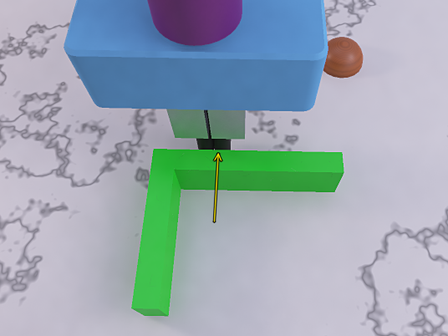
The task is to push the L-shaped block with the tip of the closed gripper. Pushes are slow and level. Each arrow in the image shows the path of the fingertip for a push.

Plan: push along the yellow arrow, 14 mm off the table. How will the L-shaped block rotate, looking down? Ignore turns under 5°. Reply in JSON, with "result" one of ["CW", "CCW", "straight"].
{"result": "straight"}
